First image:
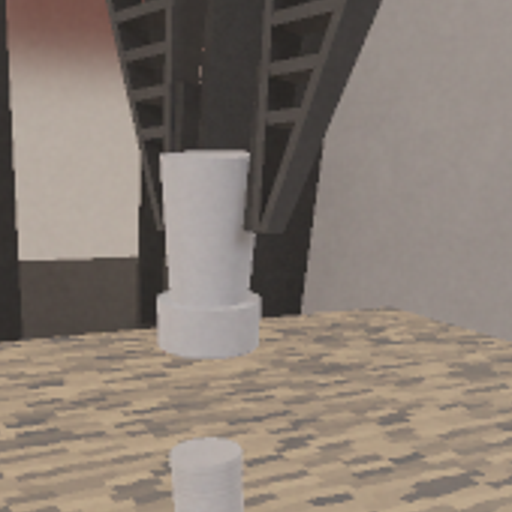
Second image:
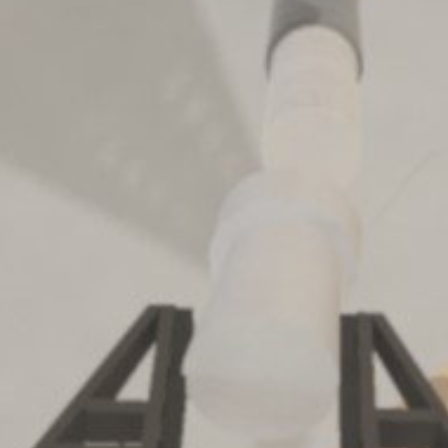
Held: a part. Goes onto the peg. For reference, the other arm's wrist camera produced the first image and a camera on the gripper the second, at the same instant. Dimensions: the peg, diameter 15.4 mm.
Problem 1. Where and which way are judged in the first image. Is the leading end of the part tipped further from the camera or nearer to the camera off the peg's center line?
Further
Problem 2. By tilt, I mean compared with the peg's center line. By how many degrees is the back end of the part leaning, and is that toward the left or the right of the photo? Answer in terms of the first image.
4°, toward the right.
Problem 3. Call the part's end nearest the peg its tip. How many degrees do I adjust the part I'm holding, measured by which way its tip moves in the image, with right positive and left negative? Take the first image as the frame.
4°
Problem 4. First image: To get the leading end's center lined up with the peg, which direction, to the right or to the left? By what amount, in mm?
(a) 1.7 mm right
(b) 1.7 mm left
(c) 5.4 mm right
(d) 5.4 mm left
b
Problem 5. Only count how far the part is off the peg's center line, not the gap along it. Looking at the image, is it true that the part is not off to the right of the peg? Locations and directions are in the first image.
No
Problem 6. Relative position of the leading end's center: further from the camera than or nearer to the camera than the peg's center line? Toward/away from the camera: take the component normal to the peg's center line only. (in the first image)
Nearer
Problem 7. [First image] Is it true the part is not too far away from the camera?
Yes
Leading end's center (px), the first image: (207, 344)
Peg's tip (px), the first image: (205, 451)
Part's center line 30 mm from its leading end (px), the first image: (211, 174)
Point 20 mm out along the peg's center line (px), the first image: (200, 358)
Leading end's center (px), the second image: (290, 229)
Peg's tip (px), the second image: (311, 155)
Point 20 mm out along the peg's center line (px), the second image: (309, 219)
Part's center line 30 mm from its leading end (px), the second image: (263, 364)
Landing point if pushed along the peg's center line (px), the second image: (294, 154)
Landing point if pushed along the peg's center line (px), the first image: (213, 454)
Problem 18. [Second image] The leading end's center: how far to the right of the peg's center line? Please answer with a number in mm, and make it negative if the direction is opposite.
-2.6
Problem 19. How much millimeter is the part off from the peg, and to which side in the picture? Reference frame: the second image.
2.6 mm to the left
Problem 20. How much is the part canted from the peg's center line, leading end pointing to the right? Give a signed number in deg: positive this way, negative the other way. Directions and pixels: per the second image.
+4
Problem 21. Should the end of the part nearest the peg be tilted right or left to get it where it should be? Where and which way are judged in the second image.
left
